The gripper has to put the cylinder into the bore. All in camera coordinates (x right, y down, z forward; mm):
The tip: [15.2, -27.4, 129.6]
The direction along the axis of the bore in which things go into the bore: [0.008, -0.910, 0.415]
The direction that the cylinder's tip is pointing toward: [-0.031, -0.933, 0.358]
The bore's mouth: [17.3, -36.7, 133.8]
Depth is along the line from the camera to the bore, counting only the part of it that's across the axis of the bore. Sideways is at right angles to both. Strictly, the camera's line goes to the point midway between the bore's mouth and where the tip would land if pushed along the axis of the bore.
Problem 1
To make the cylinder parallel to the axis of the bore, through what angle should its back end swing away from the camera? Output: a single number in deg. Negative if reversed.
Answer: -4

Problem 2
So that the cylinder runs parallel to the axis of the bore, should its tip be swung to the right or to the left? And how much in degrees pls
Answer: 2° right

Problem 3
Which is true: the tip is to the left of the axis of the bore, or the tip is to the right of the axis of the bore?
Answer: Left
